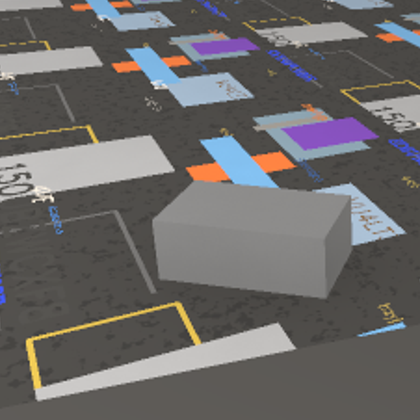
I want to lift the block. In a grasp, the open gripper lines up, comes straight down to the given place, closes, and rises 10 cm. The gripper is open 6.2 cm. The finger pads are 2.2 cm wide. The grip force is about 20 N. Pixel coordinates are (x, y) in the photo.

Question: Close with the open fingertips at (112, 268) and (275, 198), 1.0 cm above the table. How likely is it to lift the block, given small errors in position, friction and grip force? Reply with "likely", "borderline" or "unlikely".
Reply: likely
